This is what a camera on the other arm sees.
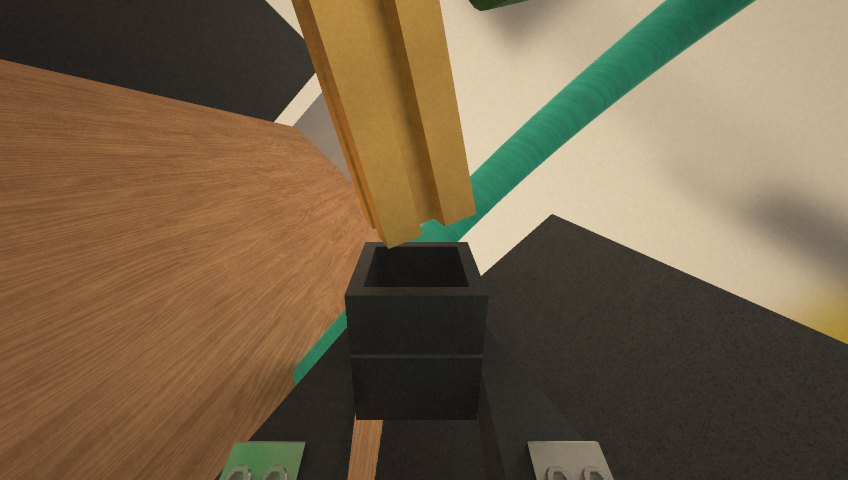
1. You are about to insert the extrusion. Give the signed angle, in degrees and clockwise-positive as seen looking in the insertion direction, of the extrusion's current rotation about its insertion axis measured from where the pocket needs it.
-21°
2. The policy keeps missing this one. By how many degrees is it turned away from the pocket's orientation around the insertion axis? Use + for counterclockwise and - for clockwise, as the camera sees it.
21°
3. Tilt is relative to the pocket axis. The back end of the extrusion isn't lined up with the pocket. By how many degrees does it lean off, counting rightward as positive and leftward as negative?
-14°
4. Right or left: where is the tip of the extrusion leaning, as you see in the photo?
right
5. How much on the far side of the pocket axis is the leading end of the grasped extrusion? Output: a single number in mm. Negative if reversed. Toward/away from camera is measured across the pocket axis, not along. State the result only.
7.1
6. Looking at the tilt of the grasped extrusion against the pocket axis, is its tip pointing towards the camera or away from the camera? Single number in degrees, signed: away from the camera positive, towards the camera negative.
5
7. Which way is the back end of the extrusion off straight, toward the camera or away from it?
Toward the camera, by 5°.
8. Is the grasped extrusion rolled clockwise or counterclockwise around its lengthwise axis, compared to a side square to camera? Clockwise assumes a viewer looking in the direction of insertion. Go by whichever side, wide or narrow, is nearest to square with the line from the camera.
Counterclockwise
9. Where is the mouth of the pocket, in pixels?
(416, 264)
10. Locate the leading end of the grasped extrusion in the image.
(416, 217)
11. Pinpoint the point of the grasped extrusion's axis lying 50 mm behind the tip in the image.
(373, 55)
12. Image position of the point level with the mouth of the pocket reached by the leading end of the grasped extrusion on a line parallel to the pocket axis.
(416, 255)
